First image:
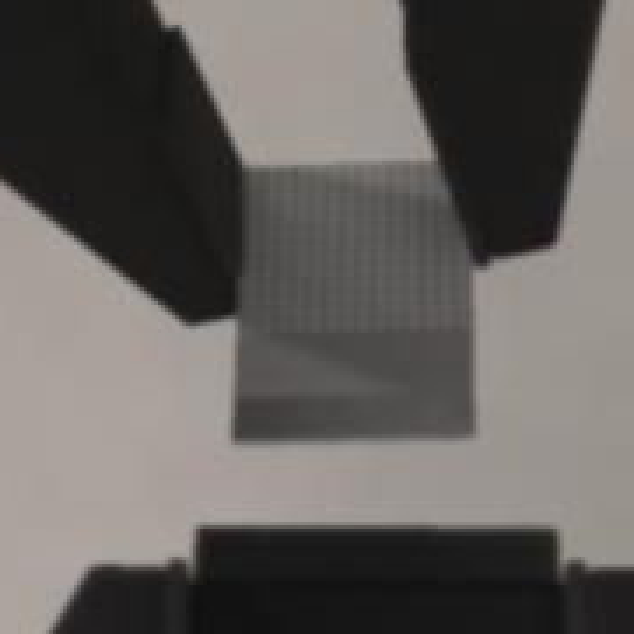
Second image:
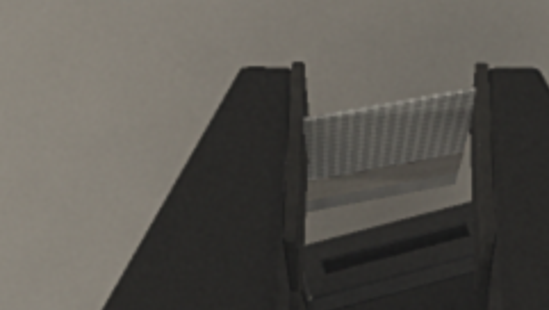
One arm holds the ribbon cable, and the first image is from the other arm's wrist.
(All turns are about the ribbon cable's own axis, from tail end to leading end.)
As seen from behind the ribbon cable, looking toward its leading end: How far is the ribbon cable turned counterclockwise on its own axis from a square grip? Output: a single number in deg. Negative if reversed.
13
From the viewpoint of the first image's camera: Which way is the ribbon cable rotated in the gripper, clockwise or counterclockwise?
clockwise
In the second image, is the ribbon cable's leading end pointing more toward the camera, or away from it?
away
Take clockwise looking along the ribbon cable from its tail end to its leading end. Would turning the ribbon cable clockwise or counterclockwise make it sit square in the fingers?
clockwise
